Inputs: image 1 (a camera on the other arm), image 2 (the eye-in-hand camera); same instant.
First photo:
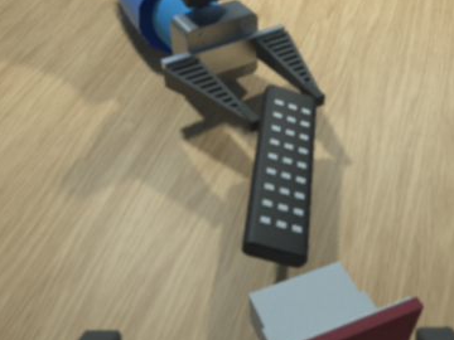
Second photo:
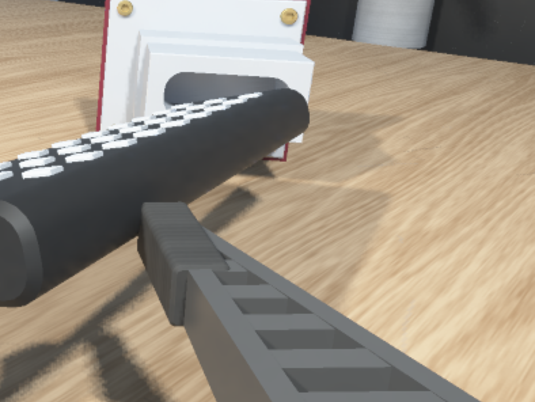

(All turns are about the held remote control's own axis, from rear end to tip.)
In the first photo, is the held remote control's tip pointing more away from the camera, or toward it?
toward

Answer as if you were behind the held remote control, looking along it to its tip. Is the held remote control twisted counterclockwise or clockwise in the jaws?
counterclockwise

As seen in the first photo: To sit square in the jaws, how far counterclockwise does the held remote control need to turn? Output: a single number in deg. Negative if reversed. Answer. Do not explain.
13

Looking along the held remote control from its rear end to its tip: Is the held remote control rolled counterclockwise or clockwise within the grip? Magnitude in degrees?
counterclockwise, 13°

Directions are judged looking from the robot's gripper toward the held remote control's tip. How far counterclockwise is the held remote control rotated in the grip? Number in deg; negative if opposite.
13
